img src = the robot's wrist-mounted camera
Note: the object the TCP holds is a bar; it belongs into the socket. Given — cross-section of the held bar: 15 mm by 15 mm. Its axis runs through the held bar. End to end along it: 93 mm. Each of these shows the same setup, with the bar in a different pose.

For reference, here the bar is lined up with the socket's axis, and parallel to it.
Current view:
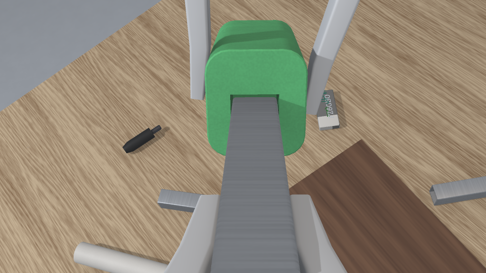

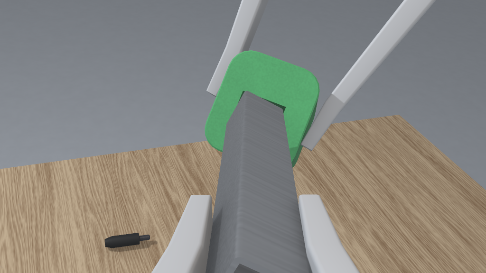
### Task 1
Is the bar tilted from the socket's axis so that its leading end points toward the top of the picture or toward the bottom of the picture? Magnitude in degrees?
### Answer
27° up

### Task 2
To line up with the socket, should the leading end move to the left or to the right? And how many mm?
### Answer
0.2 mm left

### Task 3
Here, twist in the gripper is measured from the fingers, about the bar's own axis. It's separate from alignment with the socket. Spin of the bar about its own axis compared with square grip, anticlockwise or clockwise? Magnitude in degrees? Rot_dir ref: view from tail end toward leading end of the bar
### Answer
29° clockwise

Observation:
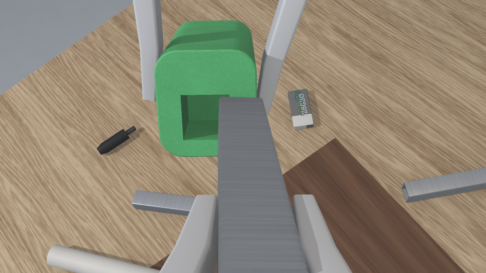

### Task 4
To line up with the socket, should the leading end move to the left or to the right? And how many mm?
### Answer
11.9 mm left

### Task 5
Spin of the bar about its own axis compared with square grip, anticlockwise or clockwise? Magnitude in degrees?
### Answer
3° clockwise
